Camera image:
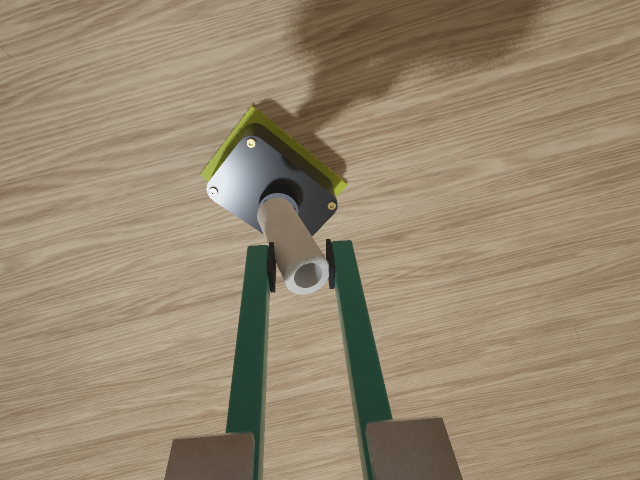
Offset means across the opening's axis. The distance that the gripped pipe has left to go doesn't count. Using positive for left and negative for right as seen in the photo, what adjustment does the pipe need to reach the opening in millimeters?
-1 mm
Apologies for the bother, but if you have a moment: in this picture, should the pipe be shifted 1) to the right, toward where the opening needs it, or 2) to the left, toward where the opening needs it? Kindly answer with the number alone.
1
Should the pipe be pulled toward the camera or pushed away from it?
pushed
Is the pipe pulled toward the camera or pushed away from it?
pulled
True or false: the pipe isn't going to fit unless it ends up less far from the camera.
False
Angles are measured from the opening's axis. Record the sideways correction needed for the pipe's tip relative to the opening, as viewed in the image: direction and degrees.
Right, 15°
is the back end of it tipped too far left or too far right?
right
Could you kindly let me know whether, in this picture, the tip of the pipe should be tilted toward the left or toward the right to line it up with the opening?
The tip should be tilted toward the right.
